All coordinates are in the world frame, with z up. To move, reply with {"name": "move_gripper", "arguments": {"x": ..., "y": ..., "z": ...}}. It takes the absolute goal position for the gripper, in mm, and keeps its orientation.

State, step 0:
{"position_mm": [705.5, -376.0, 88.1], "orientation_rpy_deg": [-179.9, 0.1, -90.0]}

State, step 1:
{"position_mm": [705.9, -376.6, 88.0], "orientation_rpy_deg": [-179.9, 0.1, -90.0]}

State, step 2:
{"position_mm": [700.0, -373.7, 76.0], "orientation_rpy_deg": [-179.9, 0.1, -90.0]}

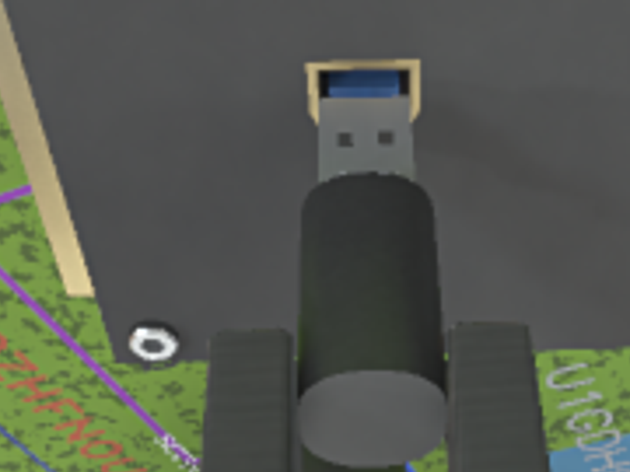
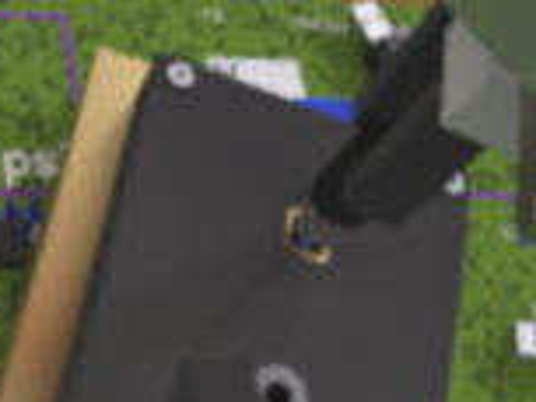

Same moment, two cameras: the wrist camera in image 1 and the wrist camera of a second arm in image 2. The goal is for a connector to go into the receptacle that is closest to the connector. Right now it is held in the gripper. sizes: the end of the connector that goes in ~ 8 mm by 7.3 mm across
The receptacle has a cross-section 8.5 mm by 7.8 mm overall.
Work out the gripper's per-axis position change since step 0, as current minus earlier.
[-5.5, 2.3, -12.1]

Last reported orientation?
[-179.9, 0.1, -90.0]

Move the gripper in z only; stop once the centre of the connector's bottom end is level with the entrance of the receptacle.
{"name": "move_gripper", "arguments": {"x": 700.0, "y": -373.7, "z": 72.7}}
